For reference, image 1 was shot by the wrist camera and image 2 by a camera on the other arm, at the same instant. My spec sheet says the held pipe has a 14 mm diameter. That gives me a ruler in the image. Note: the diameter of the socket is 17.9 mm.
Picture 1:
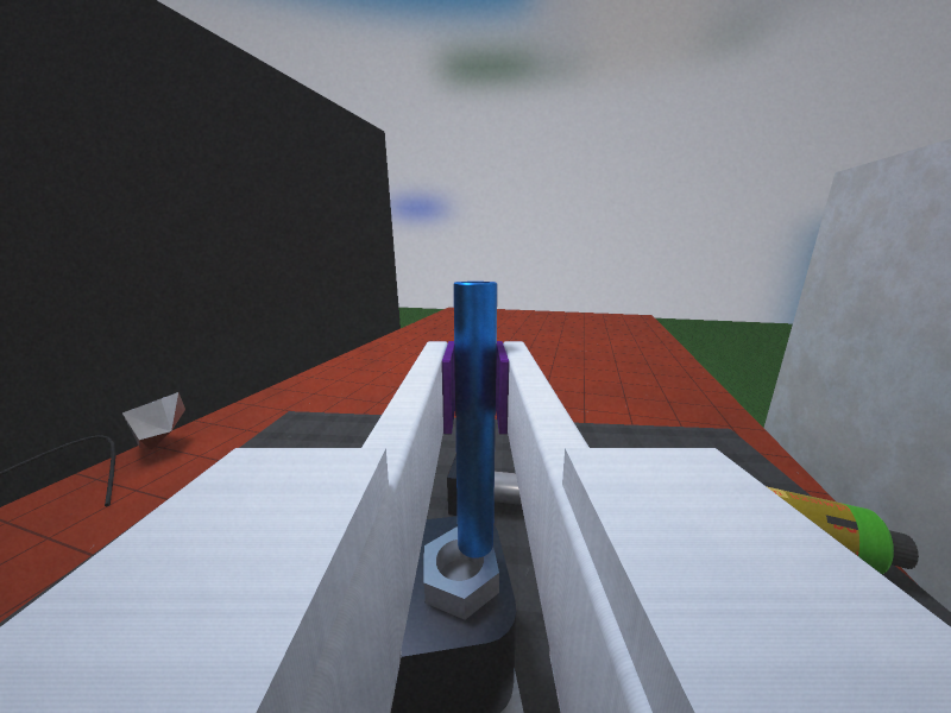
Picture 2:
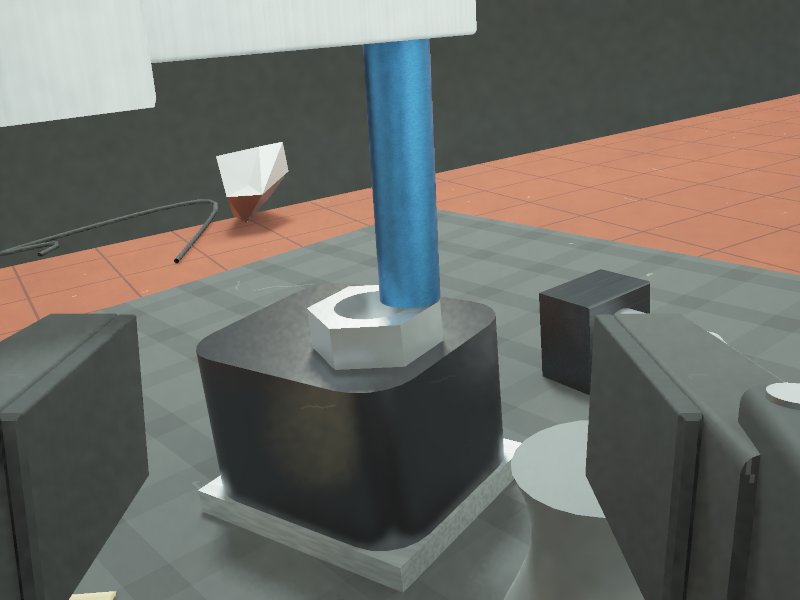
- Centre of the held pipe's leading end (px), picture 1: [475, 543]
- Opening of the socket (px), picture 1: [460, 558]
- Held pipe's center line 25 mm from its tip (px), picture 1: [475, 488]
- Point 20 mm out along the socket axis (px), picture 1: [458, 515]
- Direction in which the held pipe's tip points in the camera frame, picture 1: [0.00, 0.97, 0.26]
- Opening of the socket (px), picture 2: [372, 304]
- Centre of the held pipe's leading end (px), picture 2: [410, 298]
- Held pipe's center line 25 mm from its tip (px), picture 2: [404, 190]
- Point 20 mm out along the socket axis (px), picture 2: [362, 220]
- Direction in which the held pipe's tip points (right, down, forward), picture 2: [0.06, 0.95, 0.32]
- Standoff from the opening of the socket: 0.5 mm
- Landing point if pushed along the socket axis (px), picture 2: [410, 300]
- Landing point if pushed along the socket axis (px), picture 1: [475, 544]
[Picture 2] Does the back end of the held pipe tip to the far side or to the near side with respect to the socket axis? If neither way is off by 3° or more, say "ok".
ok
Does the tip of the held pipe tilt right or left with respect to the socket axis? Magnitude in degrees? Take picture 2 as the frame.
2° left
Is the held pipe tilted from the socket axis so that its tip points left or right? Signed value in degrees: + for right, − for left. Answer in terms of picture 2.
-2
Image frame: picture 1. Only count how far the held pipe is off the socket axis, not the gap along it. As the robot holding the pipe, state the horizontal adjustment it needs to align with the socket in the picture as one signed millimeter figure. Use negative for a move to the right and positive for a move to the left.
+6.1 mm
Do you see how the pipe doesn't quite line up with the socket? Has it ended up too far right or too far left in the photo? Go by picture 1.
It's ended up too far right.
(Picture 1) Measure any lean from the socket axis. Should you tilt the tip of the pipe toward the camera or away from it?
away
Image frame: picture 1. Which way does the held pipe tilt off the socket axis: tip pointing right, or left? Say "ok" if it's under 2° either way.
ok
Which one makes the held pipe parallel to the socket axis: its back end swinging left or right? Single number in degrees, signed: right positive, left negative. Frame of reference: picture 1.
-1
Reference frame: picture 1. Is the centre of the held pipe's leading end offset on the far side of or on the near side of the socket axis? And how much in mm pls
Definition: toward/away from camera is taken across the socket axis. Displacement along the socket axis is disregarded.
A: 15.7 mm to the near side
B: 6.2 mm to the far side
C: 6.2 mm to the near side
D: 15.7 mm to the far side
B
